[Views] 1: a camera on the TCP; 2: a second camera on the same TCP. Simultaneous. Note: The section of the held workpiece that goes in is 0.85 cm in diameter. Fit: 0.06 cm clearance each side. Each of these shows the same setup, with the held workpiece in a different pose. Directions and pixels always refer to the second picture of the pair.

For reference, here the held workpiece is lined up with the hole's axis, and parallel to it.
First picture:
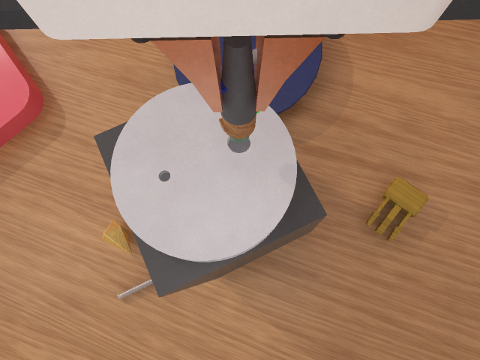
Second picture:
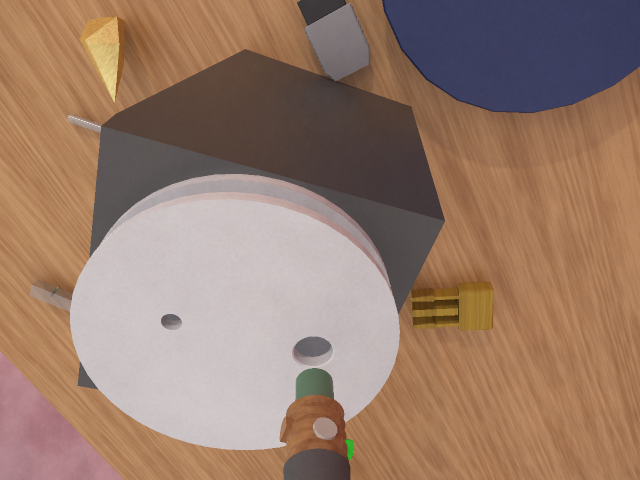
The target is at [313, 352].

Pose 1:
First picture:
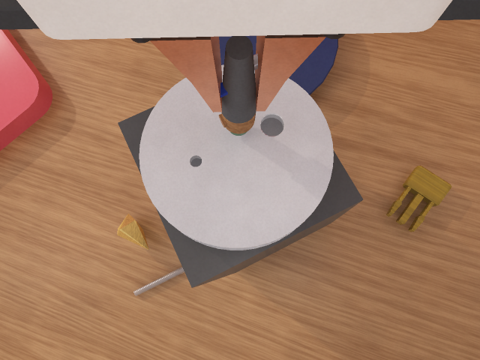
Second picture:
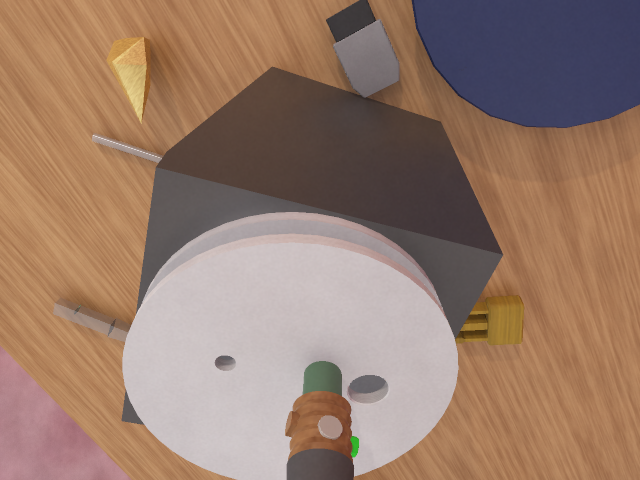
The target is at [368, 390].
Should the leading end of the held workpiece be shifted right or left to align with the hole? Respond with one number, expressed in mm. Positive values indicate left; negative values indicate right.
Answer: -10
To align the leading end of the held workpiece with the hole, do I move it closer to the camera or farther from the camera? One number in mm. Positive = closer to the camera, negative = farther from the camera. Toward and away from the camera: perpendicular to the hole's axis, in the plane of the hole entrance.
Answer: -9
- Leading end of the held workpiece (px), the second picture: [322, 373]
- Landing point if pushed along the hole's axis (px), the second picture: [322, 365]
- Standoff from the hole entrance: 2 mm

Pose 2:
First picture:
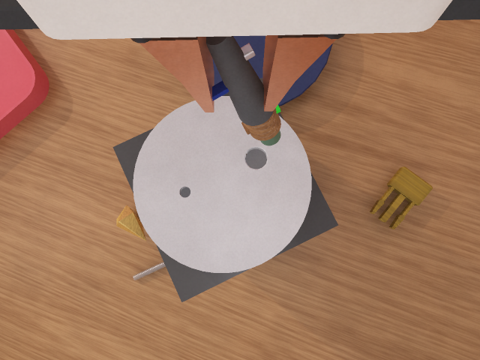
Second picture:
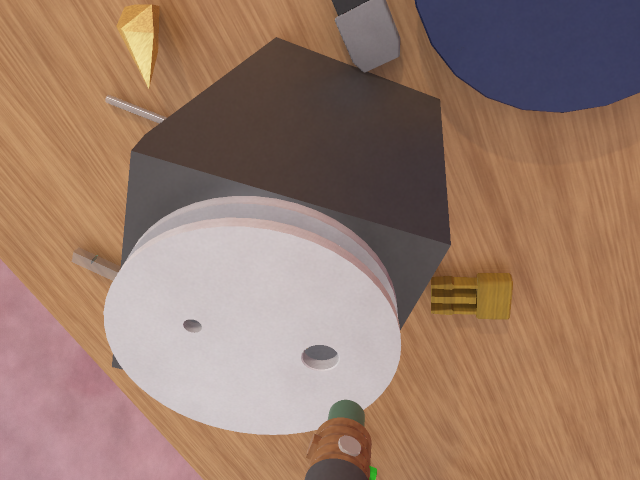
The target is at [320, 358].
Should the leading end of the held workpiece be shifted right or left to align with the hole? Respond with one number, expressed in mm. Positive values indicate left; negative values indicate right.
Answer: +7
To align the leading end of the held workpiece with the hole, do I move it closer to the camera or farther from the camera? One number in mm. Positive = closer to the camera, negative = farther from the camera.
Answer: -1
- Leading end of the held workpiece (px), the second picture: [347, 414]
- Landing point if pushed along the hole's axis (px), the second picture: [347, 358]
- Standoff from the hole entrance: 17 mm

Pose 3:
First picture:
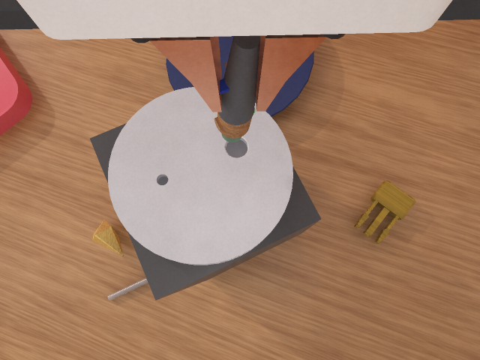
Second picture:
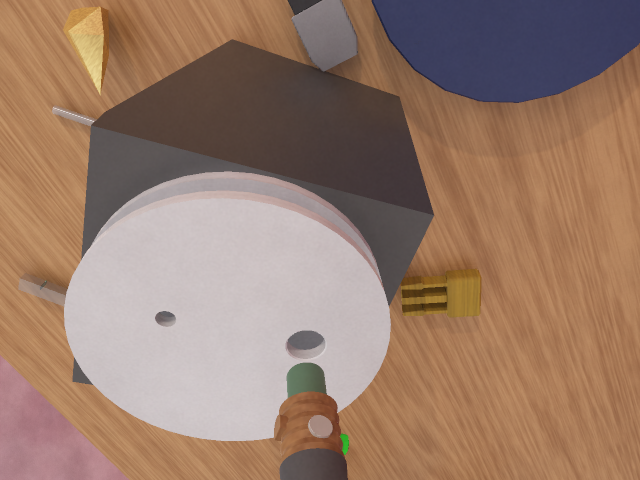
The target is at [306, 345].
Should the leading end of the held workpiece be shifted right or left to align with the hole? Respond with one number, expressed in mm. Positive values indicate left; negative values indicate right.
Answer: -1
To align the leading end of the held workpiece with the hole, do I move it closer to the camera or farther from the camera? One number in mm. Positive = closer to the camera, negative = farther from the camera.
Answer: -3
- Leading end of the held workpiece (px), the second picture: [305, 374]
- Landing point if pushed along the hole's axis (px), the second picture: [303, 338]
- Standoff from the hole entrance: 12 mm
